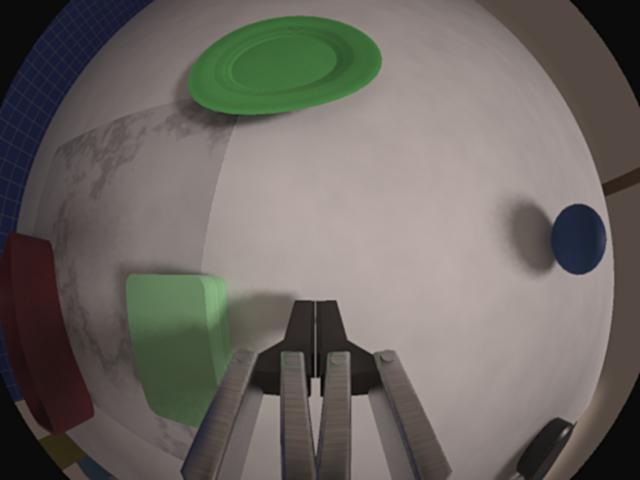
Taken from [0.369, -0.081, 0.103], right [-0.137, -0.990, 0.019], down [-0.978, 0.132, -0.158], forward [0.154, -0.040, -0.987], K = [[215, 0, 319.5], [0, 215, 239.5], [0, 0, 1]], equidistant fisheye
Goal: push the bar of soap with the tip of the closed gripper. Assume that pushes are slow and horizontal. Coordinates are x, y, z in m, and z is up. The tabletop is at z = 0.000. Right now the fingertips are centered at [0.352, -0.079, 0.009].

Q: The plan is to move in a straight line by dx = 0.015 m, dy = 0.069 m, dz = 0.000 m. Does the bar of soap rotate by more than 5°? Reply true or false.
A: true

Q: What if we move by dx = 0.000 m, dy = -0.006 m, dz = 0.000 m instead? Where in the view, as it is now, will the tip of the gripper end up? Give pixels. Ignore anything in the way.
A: [329, 312]
